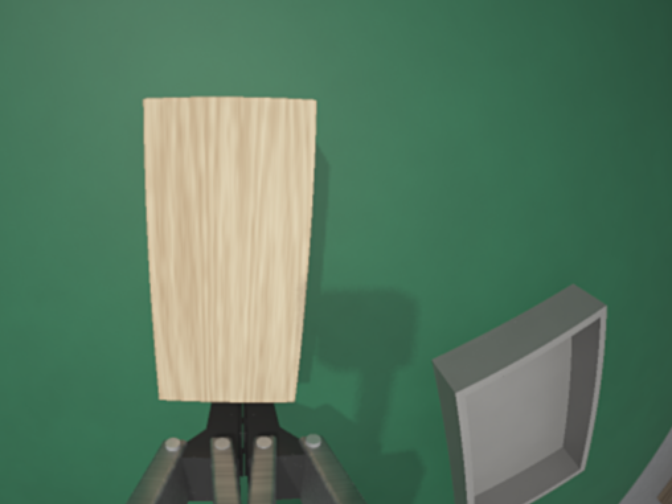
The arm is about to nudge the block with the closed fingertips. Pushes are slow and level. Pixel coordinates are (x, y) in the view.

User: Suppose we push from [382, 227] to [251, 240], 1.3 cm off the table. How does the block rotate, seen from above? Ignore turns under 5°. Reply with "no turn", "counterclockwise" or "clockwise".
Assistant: no turn
